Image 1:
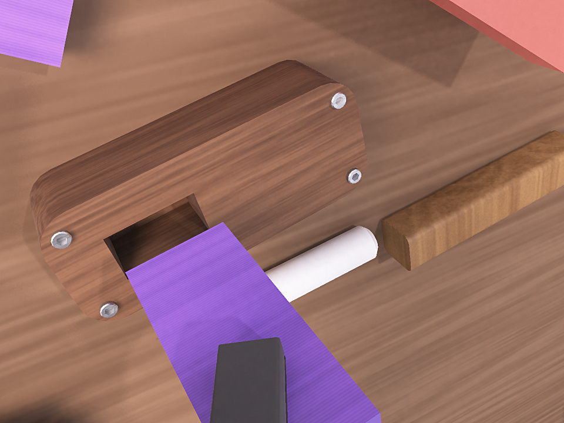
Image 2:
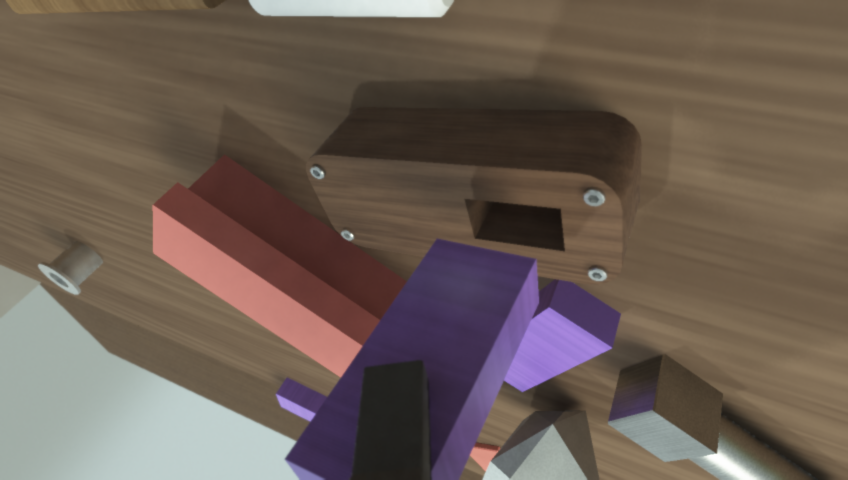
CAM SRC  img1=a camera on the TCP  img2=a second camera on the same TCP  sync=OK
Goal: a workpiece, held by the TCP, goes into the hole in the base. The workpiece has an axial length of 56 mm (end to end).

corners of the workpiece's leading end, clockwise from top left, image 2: (436, 238), (536, 258), (539, 302), (446, 279)
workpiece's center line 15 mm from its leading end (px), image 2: (459, 319)
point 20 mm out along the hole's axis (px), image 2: (485, 286)
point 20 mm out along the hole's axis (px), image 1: (186, 282)
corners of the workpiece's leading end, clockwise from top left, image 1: (125, 272), (223, 221), (237, 263), (147, 312)
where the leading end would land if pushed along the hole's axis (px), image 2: (509, 224)

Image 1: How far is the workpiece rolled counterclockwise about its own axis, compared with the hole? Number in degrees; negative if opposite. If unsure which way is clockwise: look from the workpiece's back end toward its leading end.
-2

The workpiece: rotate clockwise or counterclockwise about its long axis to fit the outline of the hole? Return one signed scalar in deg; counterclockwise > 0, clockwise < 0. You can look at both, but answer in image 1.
+2
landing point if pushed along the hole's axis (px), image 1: (164, 234)
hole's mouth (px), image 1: (160, 236)

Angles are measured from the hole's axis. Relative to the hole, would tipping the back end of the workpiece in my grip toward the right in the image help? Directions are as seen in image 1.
No

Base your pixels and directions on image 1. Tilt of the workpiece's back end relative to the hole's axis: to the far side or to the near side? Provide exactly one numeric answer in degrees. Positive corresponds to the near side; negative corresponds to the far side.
-4

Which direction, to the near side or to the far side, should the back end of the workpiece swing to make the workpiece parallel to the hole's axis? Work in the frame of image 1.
near side
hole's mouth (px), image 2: (514, 224)
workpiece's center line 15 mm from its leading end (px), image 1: (211, 309)
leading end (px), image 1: (184, 267)
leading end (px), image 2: (487, 270)
